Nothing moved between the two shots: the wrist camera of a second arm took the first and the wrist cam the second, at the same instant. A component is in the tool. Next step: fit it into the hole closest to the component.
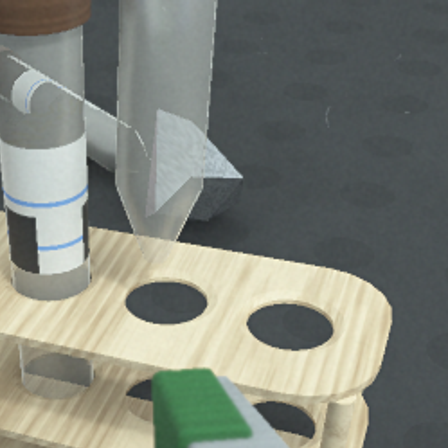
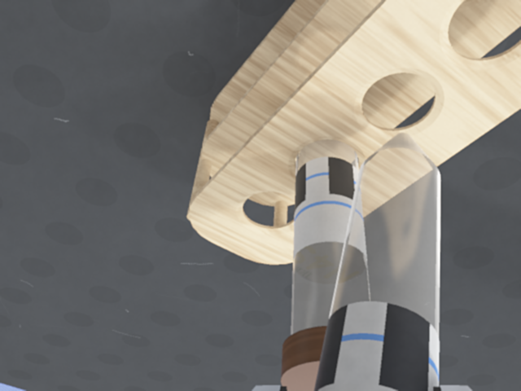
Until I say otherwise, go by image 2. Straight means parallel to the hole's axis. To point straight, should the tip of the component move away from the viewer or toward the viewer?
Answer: toward
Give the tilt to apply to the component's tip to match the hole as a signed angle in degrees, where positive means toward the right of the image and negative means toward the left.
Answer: -9°
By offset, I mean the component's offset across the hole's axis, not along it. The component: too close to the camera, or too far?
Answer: Too far
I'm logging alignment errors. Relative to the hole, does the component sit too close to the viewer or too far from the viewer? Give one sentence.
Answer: It sits too far from the viewer.
